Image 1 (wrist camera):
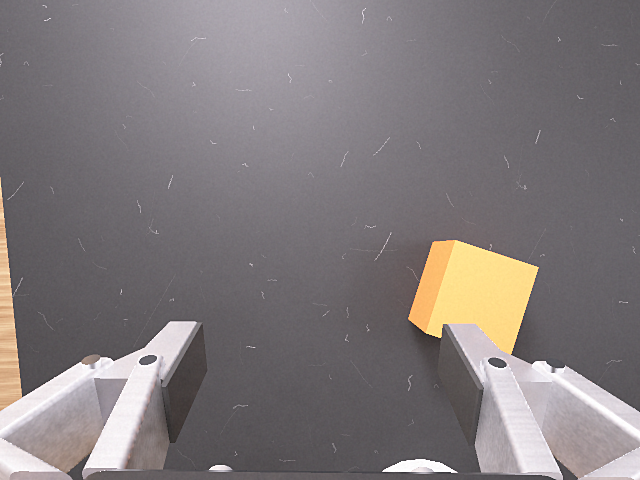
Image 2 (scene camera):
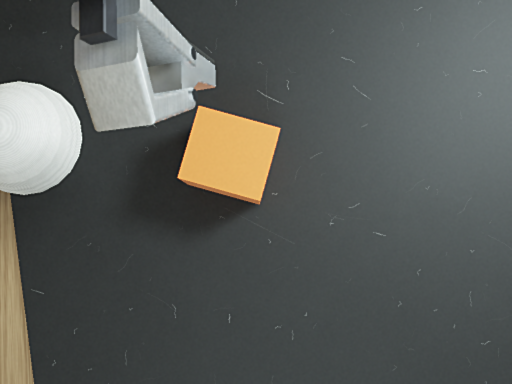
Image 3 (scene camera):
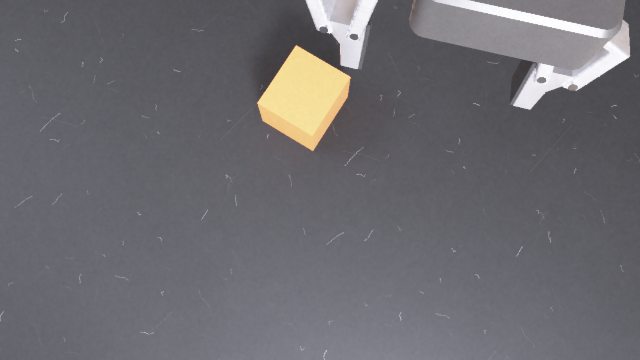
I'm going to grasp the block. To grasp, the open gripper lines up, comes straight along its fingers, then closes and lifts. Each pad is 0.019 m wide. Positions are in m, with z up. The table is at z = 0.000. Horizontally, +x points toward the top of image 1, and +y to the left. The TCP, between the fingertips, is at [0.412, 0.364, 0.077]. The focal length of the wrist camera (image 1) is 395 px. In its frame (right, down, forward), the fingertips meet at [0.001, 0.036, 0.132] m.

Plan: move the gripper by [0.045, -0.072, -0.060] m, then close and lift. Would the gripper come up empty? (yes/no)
yes

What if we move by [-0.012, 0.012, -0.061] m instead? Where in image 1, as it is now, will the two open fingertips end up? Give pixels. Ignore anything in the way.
[217, 340] and [377, 341]

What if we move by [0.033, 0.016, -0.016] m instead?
[177, 246] and [384, 248]

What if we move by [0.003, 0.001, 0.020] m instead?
[181, 354] and [457, 356]

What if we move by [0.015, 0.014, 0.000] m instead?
[164, 301] and [398, 302]
